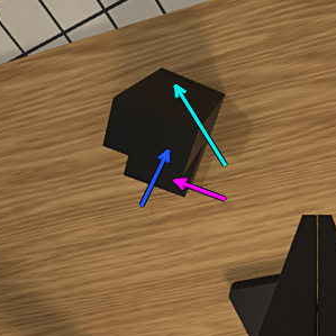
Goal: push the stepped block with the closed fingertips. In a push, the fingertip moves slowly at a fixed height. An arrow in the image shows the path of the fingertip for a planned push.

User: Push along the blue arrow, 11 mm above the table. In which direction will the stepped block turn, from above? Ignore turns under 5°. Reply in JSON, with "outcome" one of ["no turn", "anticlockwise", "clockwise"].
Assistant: {"outcome": "no turn"}
